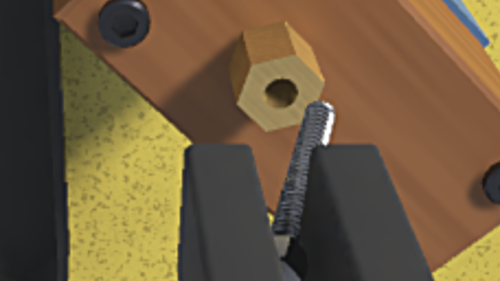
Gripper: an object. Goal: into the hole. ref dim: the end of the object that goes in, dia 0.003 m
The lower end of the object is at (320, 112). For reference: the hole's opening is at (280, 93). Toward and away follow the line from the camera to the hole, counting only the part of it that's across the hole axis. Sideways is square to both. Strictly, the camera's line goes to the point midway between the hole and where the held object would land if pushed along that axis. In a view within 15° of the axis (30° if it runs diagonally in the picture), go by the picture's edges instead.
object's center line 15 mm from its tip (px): (293, 207)
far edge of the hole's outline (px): (285, 107)
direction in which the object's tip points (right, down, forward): [0.31, -0.64, 0.71]
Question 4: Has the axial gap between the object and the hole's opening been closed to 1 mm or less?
no
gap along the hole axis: 9 mm
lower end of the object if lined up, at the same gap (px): (294, 135)
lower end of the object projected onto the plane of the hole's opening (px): (305, 71)
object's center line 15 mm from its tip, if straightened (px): (349, 192)
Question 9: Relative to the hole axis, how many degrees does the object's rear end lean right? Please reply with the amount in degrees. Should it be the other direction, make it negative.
-20
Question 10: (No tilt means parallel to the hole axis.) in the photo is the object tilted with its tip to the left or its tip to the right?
right
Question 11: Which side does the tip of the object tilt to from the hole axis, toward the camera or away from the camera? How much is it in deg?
1 degree toward
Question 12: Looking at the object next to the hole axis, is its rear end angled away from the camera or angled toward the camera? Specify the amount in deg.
1 degree away
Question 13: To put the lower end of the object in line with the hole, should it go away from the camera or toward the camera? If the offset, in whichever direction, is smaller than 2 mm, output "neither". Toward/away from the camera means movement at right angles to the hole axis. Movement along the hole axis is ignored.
neither
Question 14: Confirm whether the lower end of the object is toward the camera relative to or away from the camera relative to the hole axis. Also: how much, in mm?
2 mm toward
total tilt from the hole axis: 20 degrees
